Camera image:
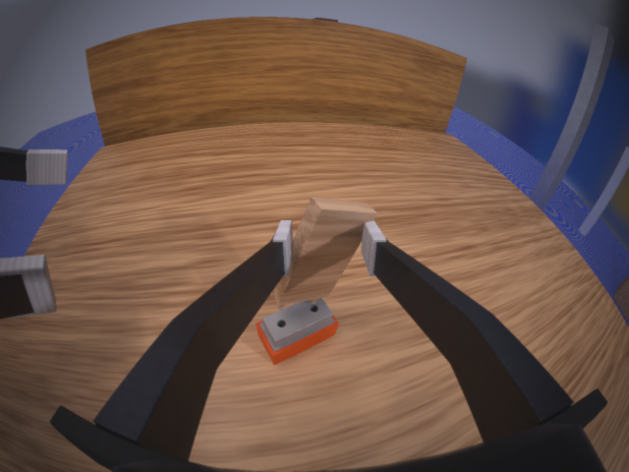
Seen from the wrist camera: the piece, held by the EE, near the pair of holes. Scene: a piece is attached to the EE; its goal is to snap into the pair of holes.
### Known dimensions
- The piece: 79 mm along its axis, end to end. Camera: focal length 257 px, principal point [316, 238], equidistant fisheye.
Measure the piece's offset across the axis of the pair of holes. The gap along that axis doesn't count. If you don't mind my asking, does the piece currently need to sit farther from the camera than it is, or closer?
closer
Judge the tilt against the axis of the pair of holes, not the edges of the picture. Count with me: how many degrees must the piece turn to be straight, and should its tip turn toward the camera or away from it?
11 degrees, away from the camera.
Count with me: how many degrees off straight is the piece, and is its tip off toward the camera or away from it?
11 degrees, toward the camera.
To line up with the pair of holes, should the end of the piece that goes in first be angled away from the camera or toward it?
away
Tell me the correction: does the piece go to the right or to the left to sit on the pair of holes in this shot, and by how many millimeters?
To the right, 1.8 millimeters
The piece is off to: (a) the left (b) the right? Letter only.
a
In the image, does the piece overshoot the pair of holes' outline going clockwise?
Yes.
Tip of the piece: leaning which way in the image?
Left
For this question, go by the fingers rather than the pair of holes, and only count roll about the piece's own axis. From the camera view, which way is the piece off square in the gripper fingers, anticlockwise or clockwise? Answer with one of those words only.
anticlockwise
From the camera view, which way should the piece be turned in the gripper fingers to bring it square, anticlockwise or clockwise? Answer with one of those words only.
clockwise
